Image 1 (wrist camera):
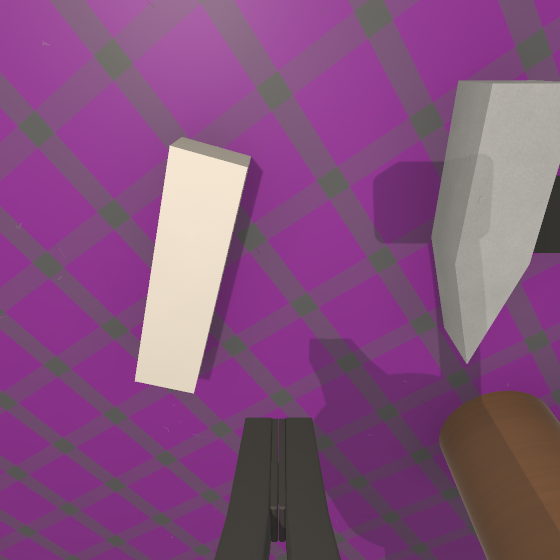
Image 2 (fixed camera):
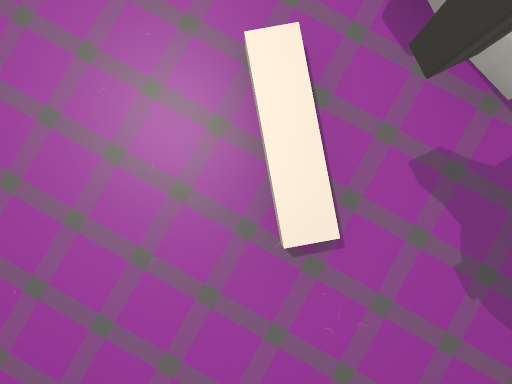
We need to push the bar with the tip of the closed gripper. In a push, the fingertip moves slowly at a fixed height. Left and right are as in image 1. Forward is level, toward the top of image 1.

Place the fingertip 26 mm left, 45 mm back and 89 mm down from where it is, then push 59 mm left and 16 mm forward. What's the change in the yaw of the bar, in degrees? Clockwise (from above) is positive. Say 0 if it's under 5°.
40
